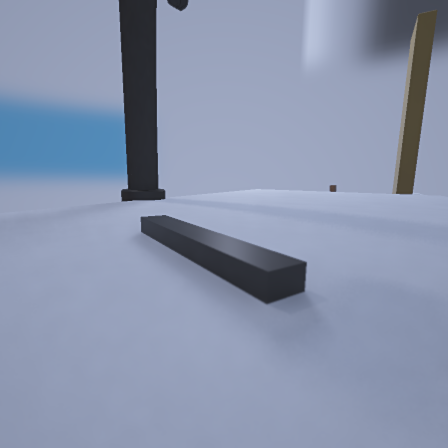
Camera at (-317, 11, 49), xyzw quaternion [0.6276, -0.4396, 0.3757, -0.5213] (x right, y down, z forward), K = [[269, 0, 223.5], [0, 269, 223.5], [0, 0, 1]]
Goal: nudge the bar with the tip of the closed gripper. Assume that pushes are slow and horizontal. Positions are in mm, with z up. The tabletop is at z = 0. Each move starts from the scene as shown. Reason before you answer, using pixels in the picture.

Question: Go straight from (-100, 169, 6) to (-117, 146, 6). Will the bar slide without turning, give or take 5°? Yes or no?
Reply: Center of mass: (195, 241)
Path: (144, 219) to (154, 224)
The line of the push goes through the center of mass.
That leaves almost no lever to turn it.
Answer: Yes

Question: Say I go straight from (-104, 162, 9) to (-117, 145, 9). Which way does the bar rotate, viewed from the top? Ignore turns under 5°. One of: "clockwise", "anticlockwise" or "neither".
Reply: Center of mass: (195, 241)
Path: (146, 218) to (154, 221)
The line of the push goes through the center of mass.
That leaves almost no lever to turn it.
Answer: neither

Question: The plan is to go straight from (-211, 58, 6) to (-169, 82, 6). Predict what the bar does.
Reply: Center of mass: (195, 241)
Path: (202, 273) to (195, 245)
Looking along the push, its line passes 1 mm left of the center of mass.
The fingertip meets that side 66° from head-on, so it slides along it, and the force ends up right of the center of mass.
That turns it counterclockwise.
Answer: It slides, and turns counterclockwise by about 10° (seen from above).
